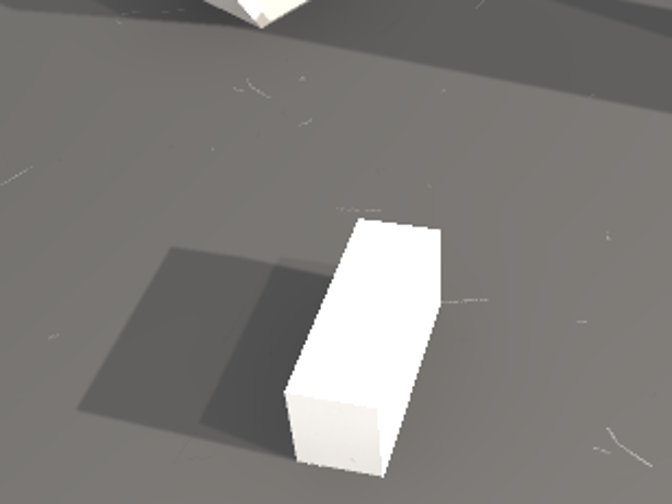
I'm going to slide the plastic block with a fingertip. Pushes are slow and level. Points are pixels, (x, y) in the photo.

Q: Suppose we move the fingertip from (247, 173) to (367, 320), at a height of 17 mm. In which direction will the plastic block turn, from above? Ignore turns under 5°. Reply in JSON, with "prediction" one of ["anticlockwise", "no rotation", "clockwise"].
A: {"prediction": "clockwise"}
